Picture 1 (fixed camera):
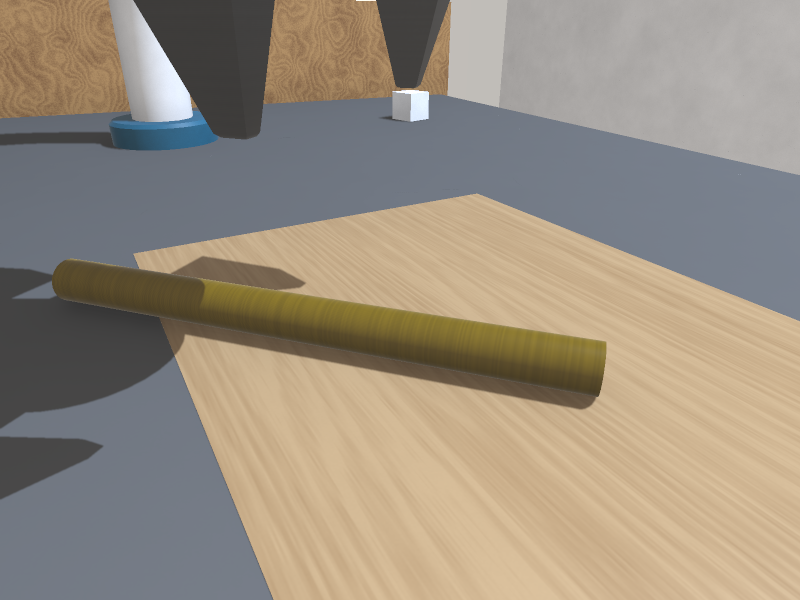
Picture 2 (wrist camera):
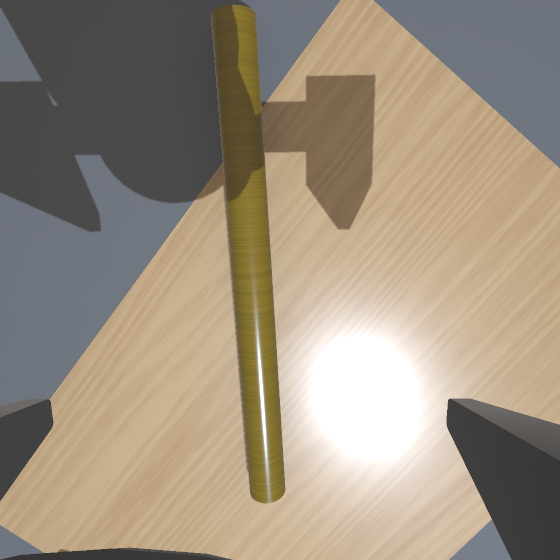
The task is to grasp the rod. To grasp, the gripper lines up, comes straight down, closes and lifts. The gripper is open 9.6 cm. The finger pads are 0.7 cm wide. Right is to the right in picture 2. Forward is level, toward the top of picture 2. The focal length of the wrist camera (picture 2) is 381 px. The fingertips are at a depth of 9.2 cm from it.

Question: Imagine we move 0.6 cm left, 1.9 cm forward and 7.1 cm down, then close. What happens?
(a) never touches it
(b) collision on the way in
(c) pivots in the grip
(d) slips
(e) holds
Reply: e

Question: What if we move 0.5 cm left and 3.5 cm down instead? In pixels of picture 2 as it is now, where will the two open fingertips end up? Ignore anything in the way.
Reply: [98, 357] and [386, 355]

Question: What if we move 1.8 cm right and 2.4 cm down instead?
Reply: [157, 371] and [474, 370]
